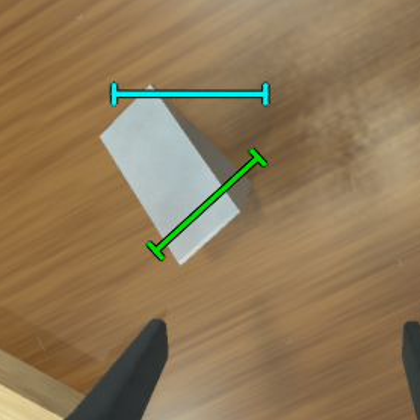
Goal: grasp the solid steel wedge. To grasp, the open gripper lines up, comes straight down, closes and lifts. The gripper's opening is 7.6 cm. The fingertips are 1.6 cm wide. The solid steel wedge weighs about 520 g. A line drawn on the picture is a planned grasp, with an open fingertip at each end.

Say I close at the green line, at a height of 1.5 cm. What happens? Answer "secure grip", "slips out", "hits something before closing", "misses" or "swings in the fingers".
secure grip
